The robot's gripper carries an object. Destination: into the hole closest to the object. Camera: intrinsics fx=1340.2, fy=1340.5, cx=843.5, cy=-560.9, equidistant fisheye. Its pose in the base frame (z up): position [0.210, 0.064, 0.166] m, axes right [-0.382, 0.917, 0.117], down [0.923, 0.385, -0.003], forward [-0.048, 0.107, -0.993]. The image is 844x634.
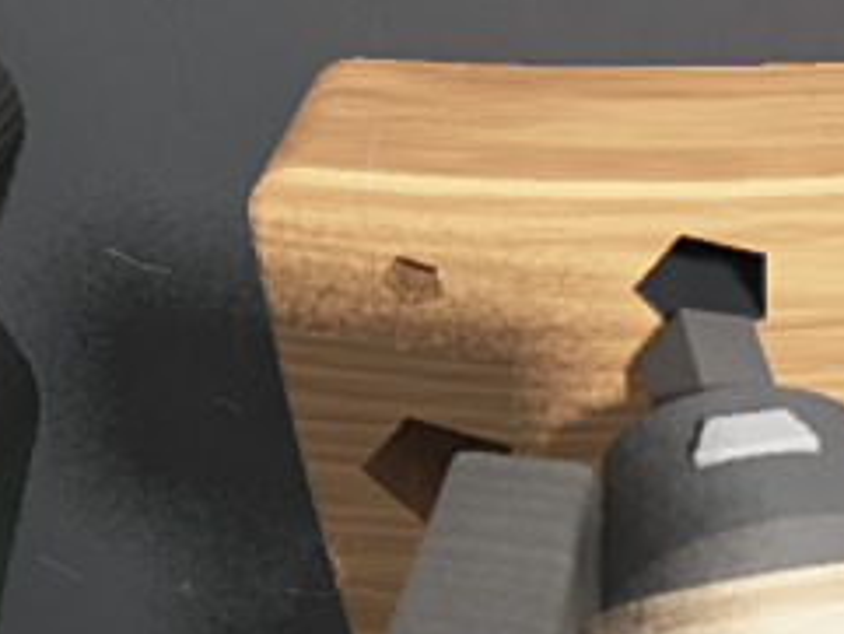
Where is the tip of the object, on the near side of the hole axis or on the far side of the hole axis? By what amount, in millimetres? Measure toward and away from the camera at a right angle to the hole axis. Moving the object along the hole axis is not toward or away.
far side, 6.4 mm

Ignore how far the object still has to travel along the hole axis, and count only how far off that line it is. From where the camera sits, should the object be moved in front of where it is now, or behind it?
in front

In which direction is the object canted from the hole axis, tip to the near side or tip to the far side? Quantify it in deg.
0°

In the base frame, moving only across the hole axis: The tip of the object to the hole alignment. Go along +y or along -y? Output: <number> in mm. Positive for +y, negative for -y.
-1.7

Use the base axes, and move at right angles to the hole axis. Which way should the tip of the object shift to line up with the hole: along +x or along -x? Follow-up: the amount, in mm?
-x, 6.2 mm

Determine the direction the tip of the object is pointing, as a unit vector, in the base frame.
[0.06, -0.13, -0.99]

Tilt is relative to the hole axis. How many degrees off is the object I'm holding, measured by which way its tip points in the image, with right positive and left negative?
-8°

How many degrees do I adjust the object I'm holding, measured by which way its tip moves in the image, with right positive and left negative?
8°

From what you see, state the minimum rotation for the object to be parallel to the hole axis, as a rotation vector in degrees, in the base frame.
[7, 3, 0]

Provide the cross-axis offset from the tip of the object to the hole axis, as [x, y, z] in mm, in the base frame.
[-6.2, -1.7, 0.0]
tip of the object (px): (702, 348)
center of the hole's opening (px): (706, 288)
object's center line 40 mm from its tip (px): (776, 585)
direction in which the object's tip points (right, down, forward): [-0.25, 0.01, 0.97]
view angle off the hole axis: 36°
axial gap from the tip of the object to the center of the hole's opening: 3.8 mm
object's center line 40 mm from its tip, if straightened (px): (715, 592)
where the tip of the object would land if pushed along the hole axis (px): (701, 329)
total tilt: 8°
